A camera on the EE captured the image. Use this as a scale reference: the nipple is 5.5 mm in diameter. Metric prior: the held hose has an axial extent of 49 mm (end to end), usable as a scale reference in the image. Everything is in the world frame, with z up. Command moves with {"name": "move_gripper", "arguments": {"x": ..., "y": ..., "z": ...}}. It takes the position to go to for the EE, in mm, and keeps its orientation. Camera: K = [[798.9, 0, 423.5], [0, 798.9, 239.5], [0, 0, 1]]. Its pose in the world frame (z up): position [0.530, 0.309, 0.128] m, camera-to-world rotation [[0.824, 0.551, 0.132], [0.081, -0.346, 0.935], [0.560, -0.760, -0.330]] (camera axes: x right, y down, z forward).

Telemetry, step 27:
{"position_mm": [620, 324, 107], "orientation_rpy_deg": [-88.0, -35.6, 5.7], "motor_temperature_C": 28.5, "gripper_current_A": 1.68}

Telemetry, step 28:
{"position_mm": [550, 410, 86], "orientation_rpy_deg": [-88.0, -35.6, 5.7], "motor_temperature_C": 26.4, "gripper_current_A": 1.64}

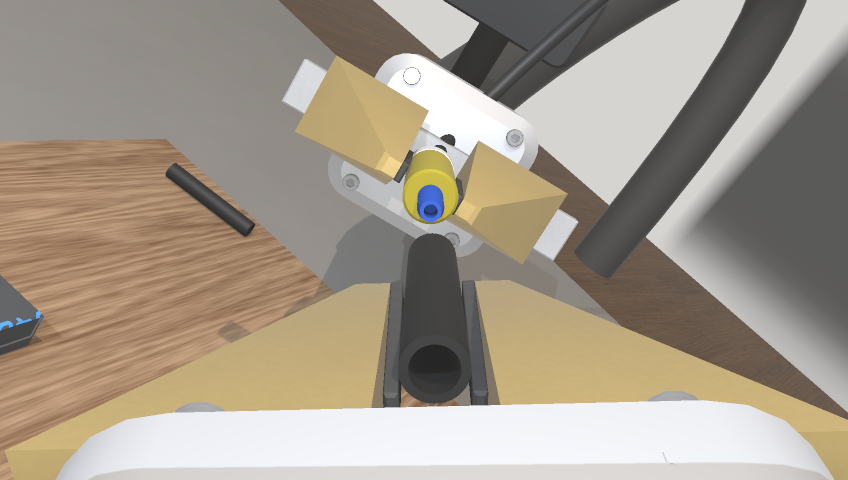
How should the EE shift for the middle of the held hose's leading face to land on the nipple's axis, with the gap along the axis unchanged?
{"name": "move_gripper", "arguments": {"x": 548, "y": 410, "z": 88}}
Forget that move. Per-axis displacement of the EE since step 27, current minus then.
[-70, 86, -21]
